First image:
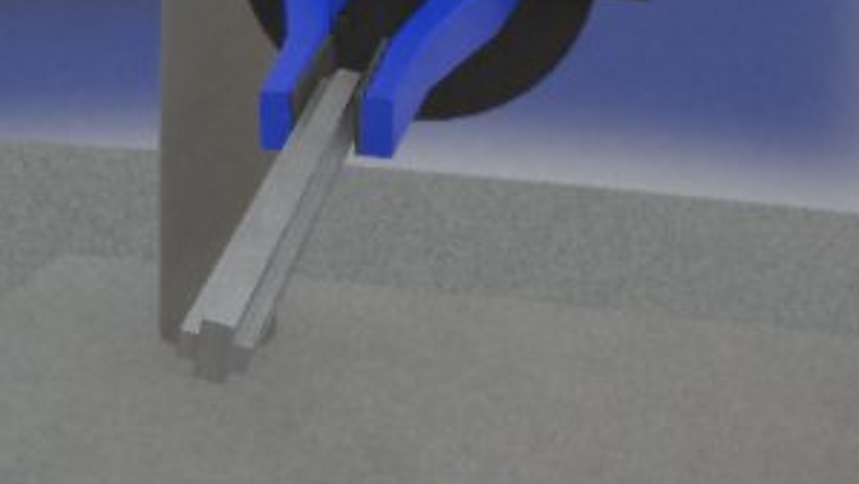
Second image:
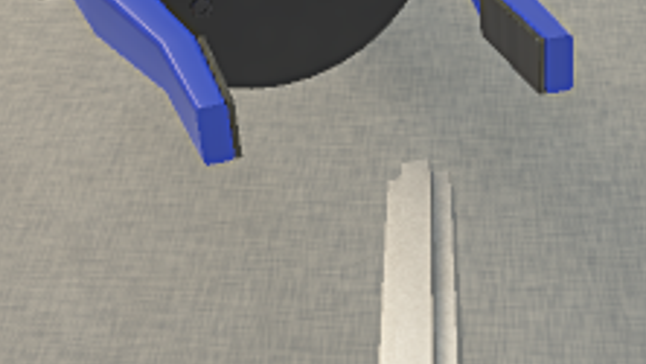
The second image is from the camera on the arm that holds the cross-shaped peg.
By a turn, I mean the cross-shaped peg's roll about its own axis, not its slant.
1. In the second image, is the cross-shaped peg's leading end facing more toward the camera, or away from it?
away
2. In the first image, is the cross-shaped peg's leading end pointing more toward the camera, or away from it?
toward
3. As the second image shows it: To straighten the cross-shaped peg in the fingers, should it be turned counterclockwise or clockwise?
clockwise
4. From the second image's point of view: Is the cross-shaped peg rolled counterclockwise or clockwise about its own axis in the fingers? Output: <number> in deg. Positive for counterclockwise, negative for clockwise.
12
